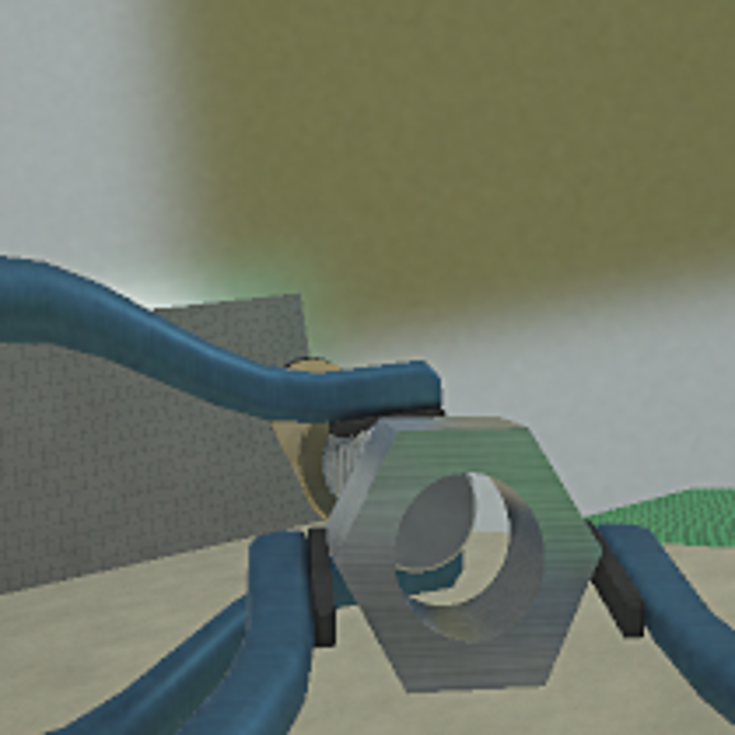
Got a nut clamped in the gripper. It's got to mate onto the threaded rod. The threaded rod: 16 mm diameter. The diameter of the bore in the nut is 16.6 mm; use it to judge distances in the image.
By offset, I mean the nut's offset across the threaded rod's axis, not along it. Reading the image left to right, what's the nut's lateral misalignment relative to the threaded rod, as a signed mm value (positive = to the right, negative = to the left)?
+2.6 mm
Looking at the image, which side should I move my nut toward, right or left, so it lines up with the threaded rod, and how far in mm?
Left, 2.6 mm
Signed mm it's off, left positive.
-2.6 mm
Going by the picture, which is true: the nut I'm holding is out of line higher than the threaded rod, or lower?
lower
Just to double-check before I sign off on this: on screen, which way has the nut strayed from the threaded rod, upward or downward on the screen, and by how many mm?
Downward, 2.4 mm
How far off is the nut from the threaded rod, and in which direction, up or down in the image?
2.4 mm down
